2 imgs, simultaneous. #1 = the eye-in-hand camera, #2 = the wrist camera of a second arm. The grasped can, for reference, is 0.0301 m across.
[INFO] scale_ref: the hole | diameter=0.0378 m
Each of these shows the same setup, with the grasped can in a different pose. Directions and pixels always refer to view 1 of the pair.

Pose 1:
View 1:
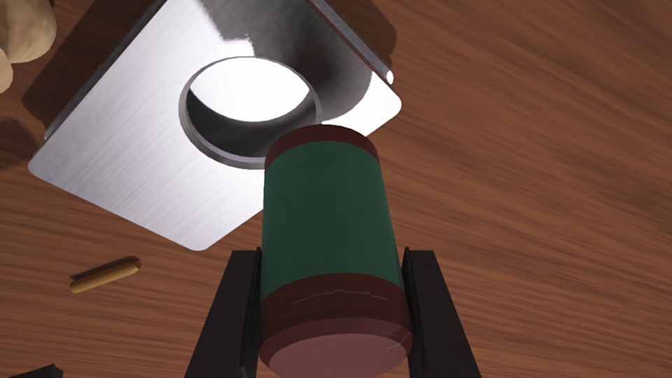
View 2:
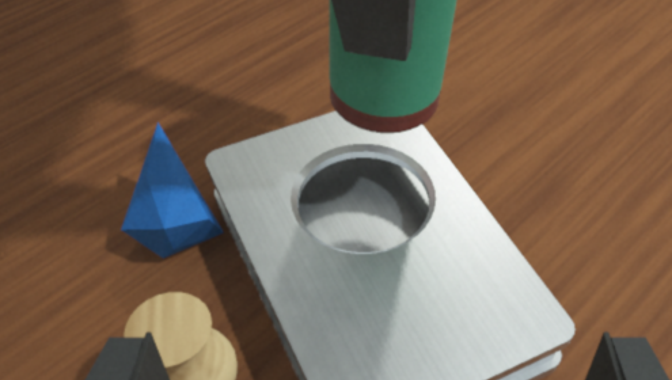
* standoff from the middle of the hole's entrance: 18.9 mm

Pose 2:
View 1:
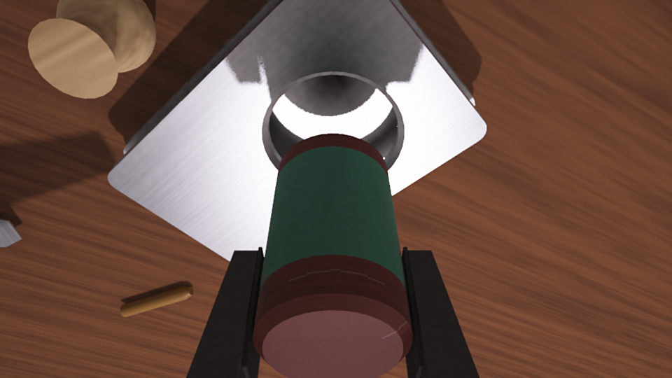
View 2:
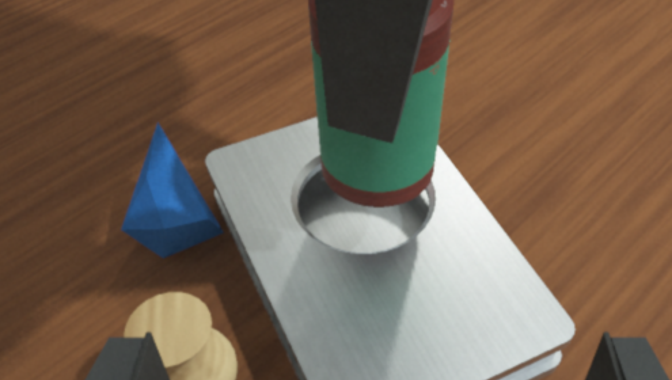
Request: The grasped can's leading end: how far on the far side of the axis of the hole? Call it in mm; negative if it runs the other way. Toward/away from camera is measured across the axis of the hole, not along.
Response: 4.1
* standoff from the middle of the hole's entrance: 11.9 mm

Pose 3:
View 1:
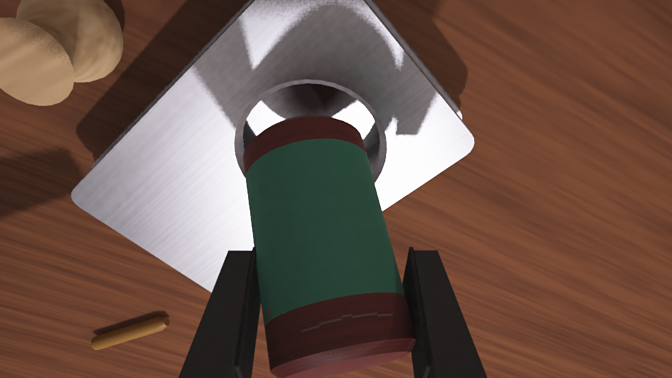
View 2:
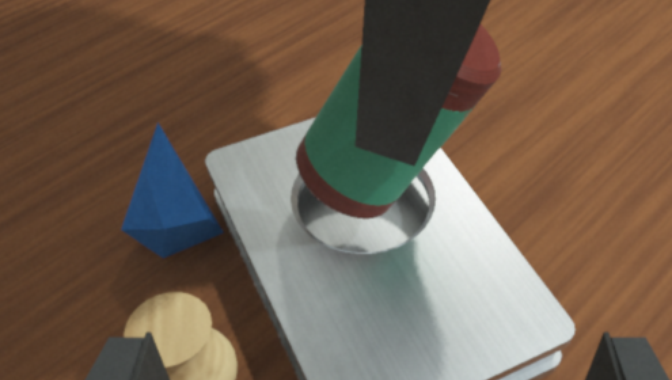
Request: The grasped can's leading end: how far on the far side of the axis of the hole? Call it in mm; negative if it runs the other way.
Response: -5.3
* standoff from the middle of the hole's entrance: 6.6 mm

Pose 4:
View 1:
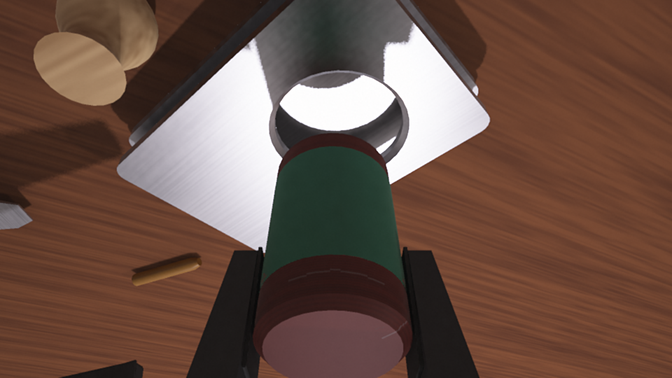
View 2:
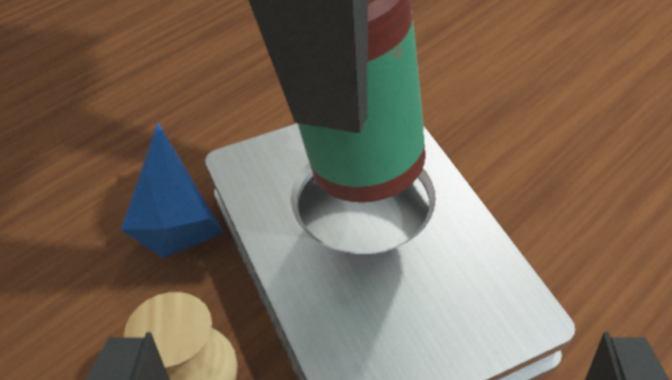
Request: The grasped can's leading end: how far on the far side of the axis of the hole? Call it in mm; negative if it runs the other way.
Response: 2.3
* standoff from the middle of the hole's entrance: 15.4 mm
